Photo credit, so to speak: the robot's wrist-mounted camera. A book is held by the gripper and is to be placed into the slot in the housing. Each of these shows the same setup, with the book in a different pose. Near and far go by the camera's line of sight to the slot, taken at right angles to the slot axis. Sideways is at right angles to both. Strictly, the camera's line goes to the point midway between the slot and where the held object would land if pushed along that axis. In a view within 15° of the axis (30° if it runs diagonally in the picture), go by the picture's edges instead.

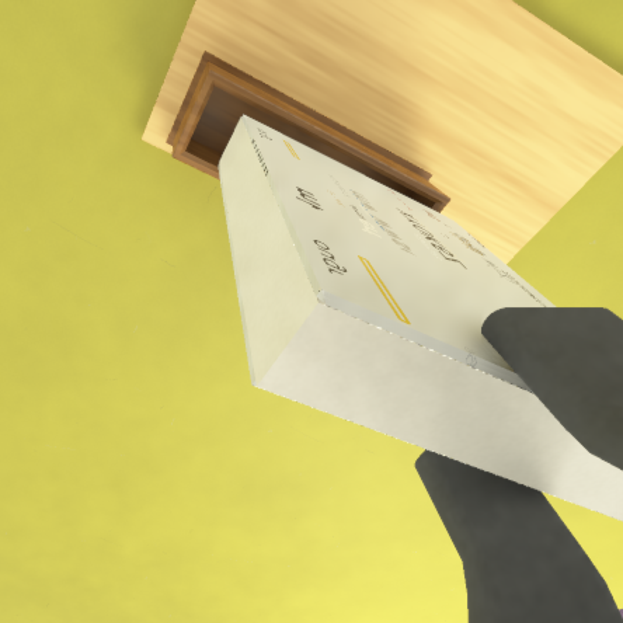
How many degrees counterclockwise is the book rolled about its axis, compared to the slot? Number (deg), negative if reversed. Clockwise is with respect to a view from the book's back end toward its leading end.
1
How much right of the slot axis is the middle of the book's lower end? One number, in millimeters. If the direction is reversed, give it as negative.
7.4
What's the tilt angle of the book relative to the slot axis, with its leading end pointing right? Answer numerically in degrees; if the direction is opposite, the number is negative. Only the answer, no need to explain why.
0
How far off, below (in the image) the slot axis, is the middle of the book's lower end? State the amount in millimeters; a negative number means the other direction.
3.6
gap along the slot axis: 1.4 mm

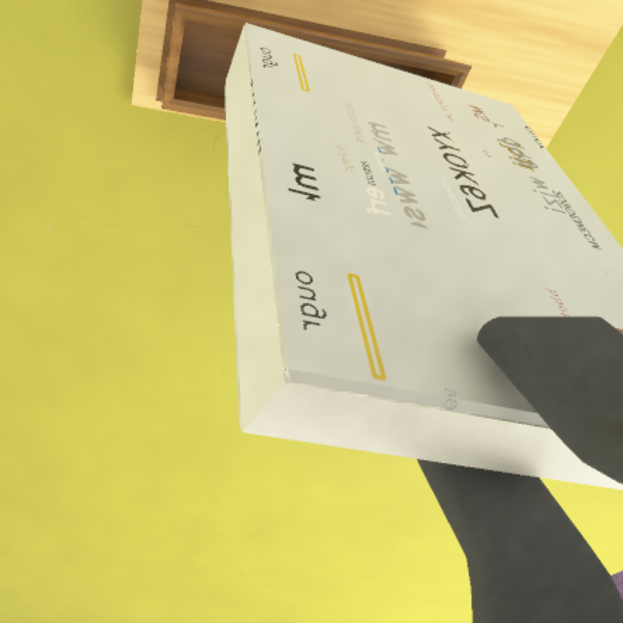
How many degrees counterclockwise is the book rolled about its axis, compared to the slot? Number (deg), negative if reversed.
-5
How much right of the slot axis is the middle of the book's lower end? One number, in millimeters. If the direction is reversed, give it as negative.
11.2
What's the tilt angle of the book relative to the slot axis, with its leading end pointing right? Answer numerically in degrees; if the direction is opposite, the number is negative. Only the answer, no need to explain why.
2
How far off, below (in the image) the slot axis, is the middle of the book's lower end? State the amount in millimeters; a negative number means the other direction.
-0.6
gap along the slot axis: 11.8 mm

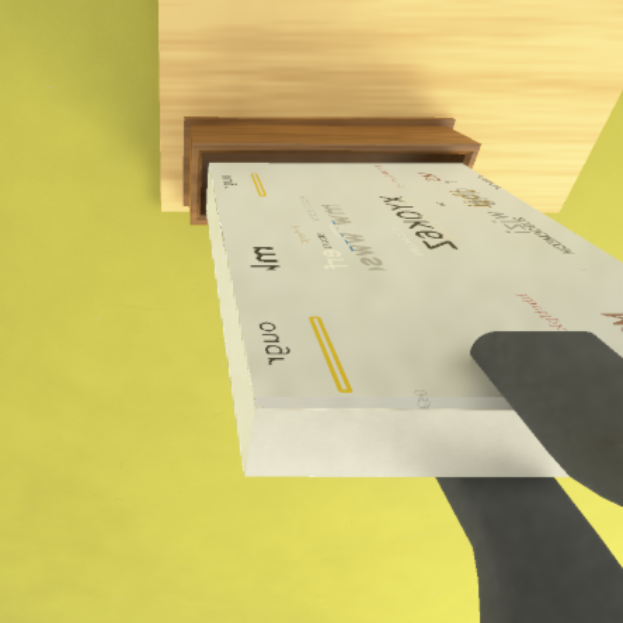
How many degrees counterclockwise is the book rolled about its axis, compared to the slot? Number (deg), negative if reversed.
0
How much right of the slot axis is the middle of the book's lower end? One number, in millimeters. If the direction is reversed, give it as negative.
0.0
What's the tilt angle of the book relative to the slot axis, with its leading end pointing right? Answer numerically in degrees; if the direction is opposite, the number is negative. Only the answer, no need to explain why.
0
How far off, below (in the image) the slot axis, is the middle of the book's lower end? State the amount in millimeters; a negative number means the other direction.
0.0
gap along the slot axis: 0.7 mm

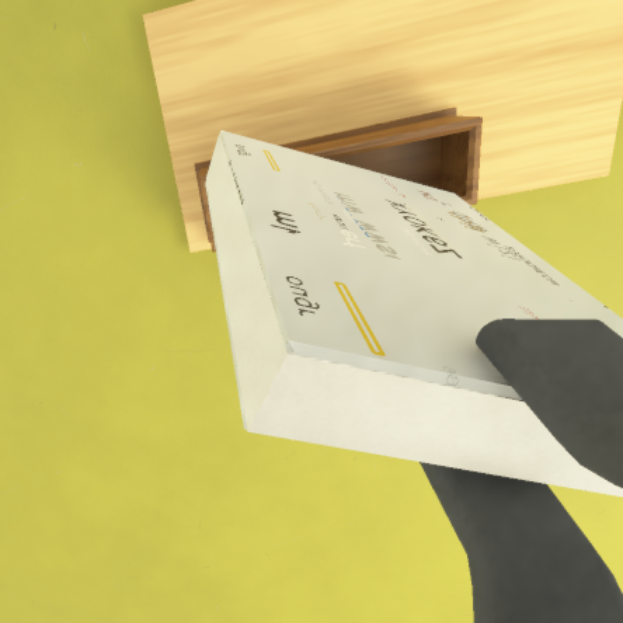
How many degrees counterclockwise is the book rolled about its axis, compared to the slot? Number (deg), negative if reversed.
-27
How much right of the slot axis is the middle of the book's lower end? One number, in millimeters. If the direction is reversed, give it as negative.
-3.7
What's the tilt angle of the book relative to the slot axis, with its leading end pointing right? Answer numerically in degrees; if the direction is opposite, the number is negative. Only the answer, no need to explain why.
-5
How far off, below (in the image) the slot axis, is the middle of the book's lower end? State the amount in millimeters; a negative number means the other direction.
-1.8
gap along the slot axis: 5.6 mm

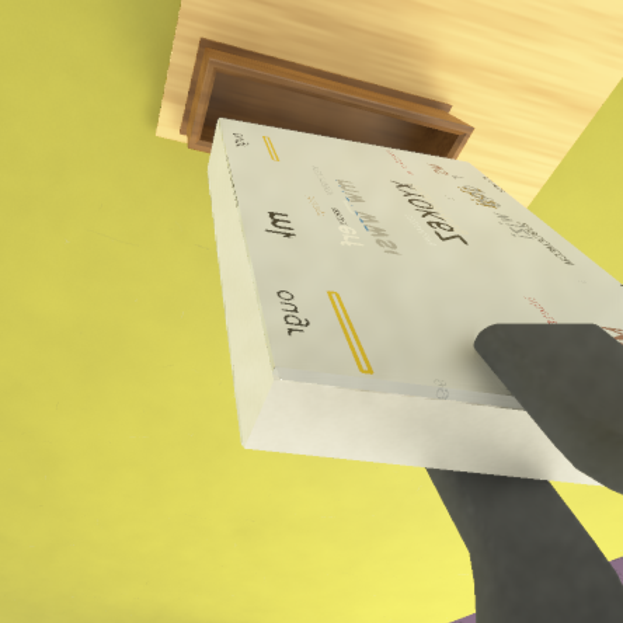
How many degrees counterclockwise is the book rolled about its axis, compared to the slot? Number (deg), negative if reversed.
3
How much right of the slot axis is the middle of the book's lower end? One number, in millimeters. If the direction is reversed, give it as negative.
-0.3
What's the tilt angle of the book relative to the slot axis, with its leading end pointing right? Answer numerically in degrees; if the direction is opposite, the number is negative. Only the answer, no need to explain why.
0
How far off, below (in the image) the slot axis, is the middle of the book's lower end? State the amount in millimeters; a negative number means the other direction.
4.4
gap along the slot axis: 11.1 mm

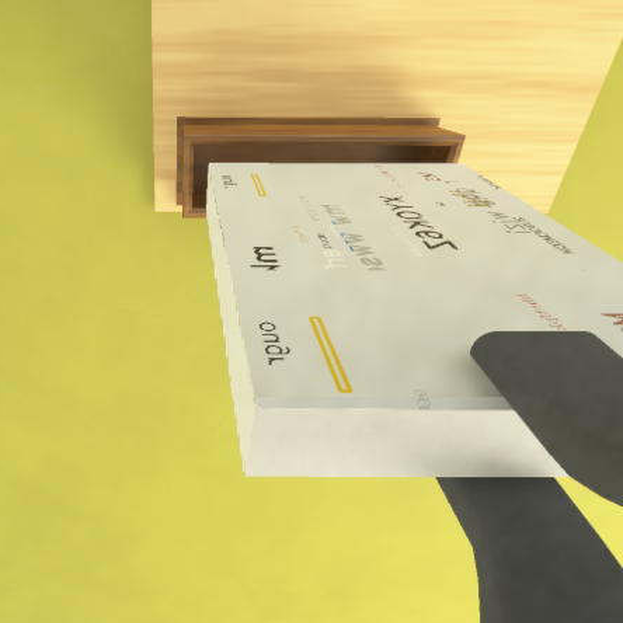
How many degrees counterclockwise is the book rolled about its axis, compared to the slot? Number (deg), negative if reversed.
0
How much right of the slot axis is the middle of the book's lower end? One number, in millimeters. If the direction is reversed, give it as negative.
2.4
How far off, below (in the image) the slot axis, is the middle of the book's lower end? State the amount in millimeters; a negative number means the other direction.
1.6
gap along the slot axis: 4.5 mm

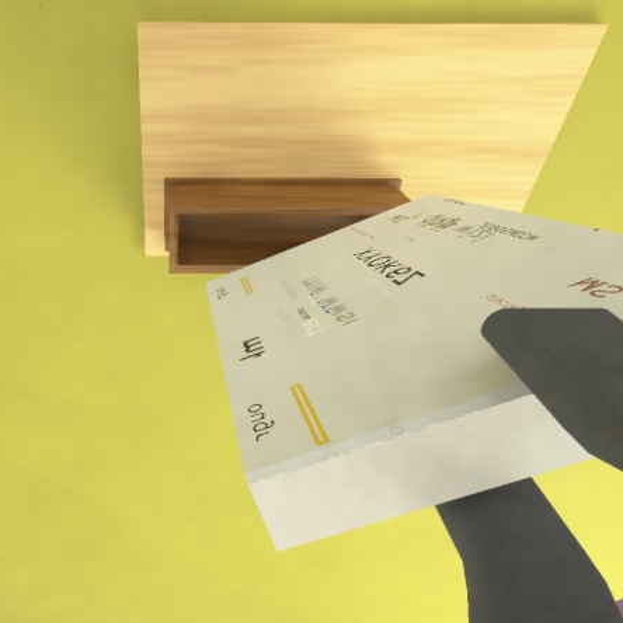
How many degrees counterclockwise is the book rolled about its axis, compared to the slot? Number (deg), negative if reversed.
23
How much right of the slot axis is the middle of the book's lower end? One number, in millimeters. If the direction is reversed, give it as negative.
6.0
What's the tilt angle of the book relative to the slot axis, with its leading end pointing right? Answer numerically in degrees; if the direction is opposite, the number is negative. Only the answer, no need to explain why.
-7
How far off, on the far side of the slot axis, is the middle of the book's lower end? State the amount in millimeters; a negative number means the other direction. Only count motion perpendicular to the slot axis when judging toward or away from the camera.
4.2
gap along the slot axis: 12.5 mm

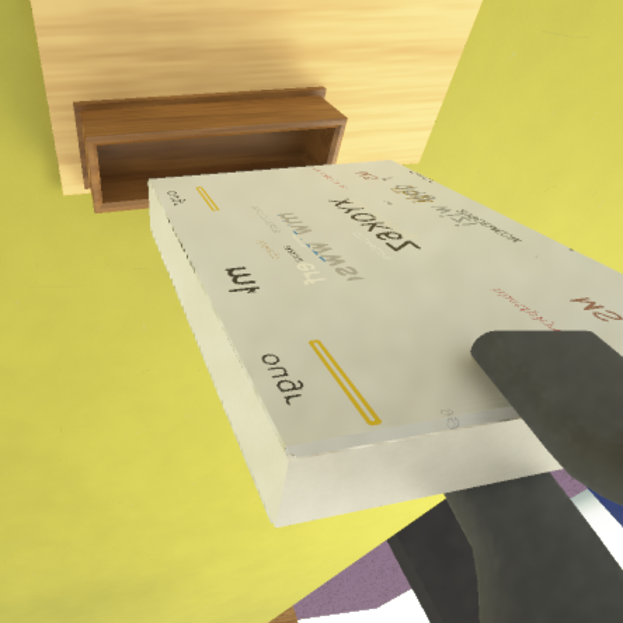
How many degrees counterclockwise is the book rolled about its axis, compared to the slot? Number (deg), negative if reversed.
0
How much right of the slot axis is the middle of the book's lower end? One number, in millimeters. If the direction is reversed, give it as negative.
8.2
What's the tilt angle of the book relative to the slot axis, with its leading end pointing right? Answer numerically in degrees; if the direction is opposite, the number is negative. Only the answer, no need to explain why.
-5
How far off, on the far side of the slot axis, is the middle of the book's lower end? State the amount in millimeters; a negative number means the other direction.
6.3
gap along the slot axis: 19.2 mm
